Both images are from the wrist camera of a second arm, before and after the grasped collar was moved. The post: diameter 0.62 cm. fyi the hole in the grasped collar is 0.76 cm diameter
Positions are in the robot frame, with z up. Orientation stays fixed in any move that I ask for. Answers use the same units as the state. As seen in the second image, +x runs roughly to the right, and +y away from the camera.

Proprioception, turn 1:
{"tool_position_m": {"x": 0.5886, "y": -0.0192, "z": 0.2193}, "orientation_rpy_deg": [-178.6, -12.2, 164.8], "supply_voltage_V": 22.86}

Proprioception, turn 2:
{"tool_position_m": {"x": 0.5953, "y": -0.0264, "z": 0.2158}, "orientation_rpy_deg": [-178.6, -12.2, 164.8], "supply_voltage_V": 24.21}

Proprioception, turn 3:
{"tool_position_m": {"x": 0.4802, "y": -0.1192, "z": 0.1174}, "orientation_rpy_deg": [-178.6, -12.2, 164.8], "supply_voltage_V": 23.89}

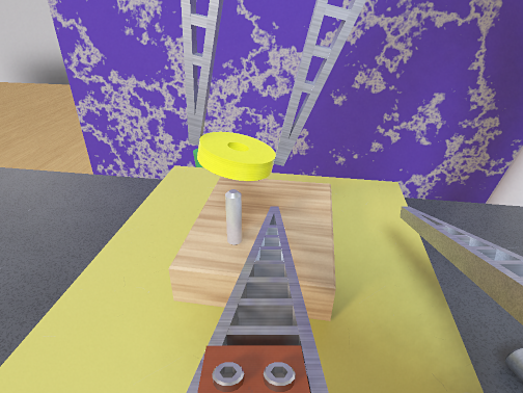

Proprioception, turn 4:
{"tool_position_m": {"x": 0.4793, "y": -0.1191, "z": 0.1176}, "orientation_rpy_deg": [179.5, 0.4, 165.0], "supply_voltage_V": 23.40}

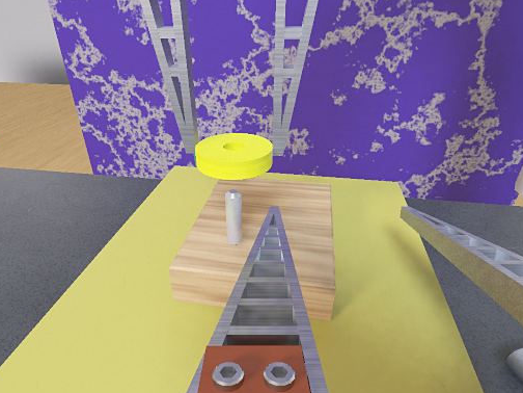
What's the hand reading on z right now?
0.1176
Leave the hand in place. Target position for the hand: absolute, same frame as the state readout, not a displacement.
{"x": 0.4793, "y": -0.1191, "z": 0.1176}
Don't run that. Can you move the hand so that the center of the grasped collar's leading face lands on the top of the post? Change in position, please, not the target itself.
{"x": -0.0007, "y": 0.0012, "z": -0.0119}
